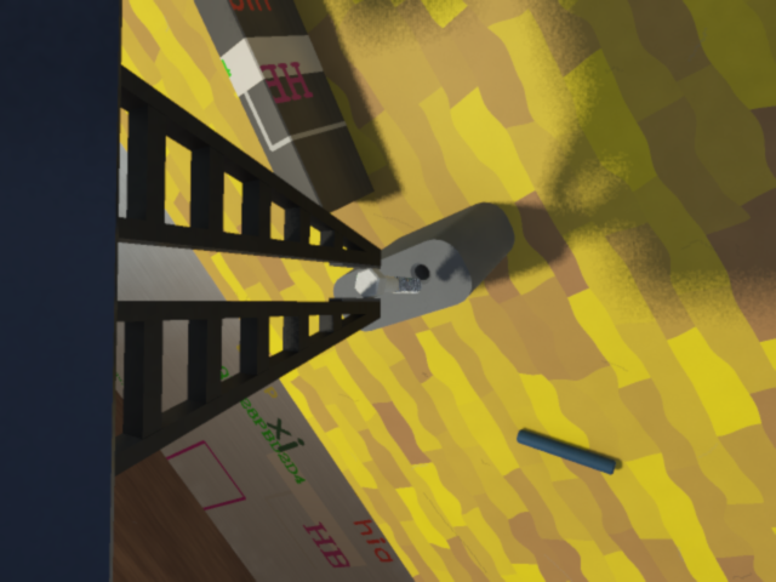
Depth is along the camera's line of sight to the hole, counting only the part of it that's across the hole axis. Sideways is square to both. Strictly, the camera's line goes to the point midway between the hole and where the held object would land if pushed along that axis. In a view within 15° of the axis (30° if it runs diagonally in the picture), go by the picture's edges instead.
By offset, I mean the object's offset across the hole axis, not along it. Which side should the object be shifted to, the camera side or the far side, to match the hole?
The far side, 3 mm.
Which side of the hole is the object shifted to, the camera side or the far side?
The camera side, 3 mm.
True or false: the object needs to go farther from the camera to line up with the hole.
True
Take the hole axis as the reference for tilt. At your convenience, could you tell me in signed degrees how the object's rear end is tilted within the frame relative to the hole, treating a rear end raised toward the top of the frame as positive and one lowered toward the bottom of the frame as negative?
+21°
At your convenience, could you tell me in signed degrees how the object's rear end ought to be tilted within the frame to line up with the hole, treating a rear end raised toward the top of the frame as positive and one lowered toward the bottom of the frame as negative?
-21°
